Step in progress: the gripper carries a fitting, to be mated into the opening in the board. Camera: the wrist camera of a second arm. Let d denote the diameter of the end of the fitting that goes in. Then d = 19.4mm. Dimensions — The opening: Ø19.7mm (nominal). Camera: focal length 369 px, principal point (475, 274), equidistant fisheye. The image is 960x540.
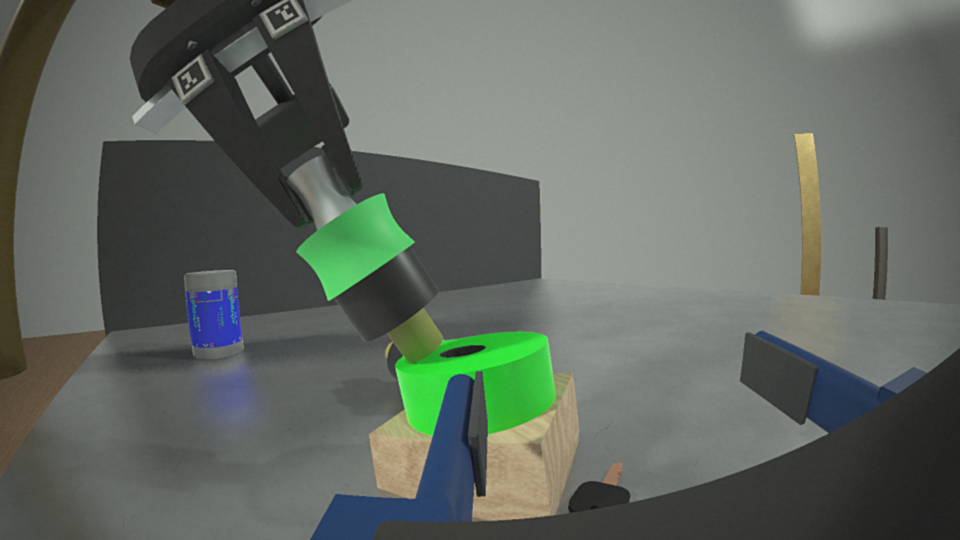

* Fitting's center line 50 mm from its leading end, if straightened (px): (405, 237)
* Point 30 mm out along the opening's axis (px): (450, 285)
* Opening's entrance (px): (462, 351)
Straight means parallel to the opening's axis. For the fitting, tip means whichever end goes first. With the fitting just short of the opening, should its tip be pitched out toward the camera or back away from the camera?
Out toward the camera
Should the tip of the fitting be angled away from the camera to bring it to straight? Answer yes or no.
no
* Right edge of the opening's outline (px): (483, 346)
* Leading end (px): (425, 349)
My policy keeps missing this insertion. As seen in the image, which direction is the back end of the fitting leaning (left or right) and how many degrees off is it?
Left, 23 degrees
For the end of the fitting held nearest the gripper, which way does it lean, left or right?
left
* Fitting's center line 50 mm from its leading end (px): (360, 255)
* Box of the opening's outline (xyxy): [441, 345, 484, 357]
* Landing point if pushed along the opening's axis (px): (427, 358)
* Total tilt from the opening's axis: 24°
